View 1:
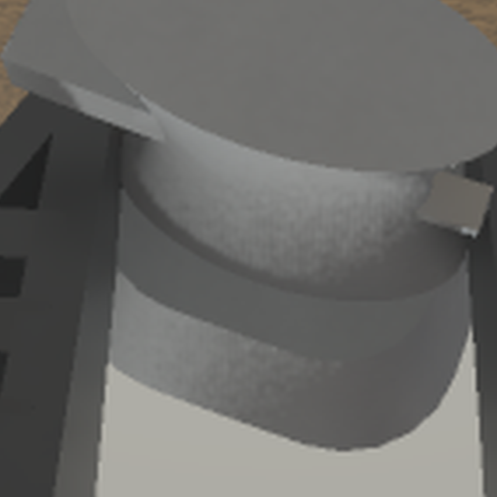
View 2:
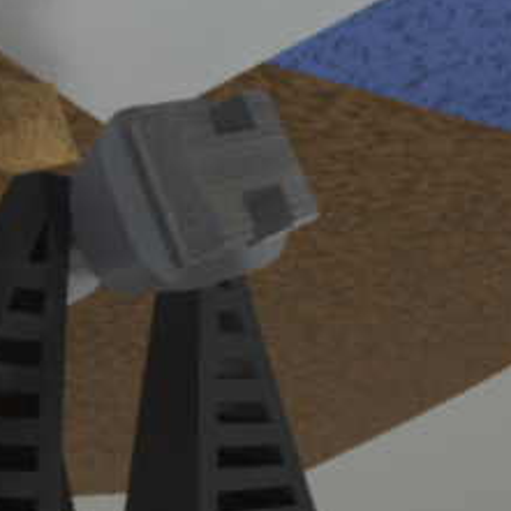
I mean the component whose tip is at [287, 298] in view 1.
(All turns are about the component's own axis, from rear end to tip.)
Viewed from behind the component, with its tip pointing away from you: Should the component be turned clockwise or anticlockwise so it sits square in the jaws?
Anticlockwise
